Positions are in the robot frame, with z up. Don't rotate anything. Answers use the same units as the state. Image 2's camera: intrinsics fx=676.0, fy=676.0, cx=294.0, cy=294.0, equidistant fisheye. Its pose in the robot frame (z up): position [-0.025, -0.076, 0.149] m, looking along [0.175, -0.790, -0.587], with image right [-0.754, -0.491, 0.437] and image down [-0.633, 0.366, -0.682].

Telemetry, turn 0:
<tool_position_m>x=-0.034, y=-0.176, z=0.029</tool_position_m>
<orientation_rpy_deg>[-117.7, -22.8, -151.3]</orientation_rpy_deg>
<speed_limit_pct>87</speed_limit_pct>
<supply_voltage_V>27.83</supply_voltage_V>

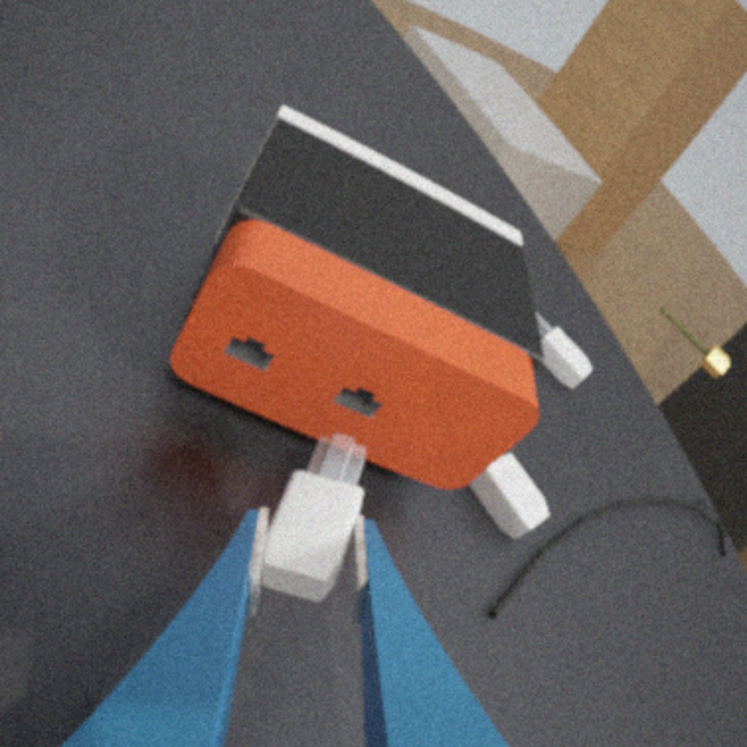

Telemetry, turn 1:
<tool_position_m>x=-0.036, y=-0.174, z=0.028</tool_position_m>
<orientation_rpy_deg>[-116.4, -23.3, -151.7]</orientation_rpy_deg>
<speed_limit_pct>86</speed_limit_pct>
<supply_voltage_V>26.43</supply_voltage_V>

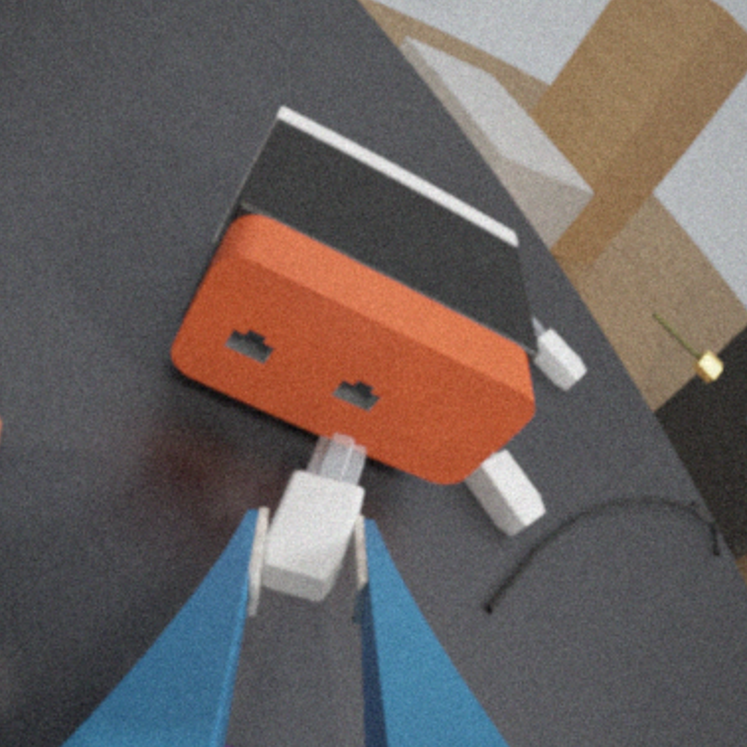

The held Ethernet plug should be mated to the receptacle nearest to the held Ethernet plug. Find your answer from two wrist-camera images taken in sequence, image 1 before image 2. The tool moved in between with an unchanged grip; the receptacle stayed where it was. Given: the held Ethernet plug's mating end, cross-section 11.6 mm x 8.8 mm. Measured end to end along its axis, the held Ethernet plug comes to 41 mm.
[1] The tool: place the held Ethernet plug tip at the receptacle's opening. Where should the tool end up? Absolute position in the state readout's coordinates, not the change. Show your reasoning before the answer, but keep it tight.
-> Now at x=-0.036, y=-0.174, z=0.028
Move by x=0.006, y=-0.018, z=0.001
x: -0.036 + 0.006 = -0.030
y: -0.174 - 0.018 = -0.192
z: 0.028 + 0.001 = 0.029
So: x=-0.030, y=-0.192, z=0.029
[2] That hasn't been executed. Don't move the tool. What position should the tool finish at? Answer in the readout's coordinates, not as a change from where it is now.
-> x=-0.036, y=-0.174, z=0.028
